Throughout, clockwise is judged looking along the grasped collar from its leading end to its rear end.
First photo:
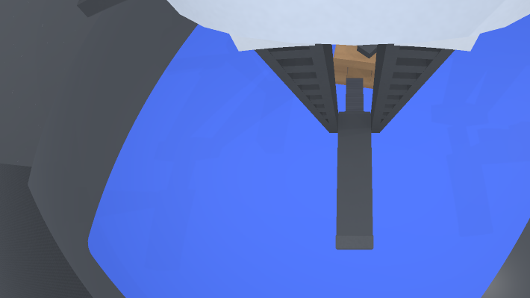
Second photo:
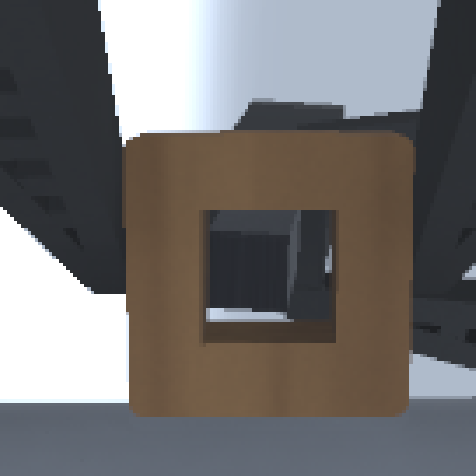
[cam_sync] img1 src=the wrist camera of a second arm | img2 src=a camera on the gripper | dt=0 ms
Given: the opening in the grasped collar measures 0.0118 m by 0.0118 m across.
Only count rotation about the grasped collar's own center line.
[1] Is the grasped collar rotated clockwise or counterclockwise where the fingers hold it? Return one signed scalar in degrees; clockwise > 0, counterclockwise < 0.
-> 0
